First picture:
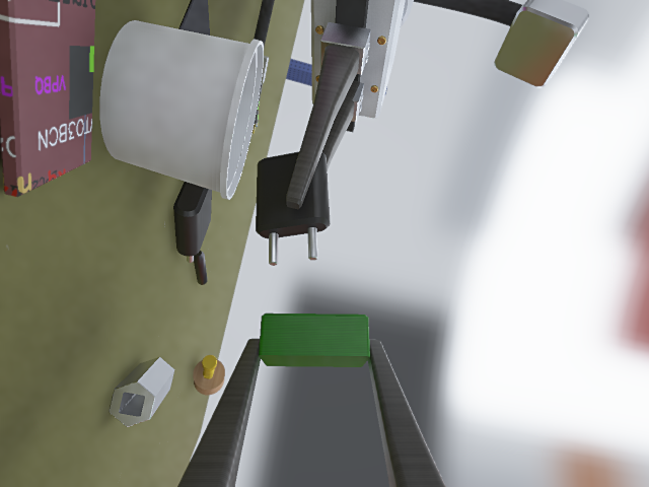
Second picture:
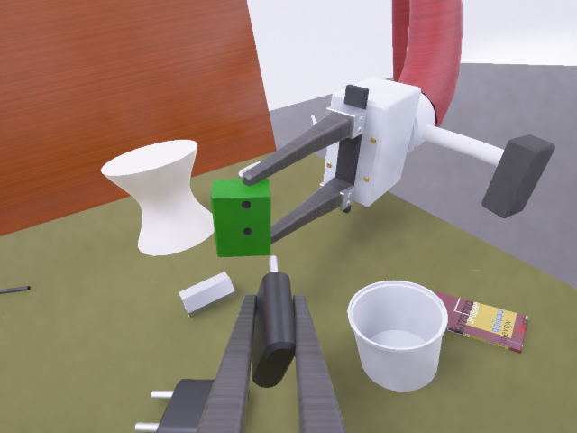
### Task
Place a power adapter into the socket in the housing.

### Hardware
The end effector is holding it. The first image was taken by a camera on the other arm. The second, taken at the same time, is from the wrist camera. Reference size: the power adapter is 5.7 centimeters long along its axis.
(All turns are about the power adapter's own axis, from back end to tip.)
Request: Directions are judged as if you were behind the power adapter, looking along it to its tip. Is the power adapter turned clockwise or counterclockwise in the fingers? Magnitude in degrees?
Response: 14 degrees clockwise
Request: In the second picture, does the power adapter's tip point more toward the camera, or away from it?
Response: away
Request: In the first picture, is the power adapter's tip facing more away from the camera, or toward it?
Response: toward
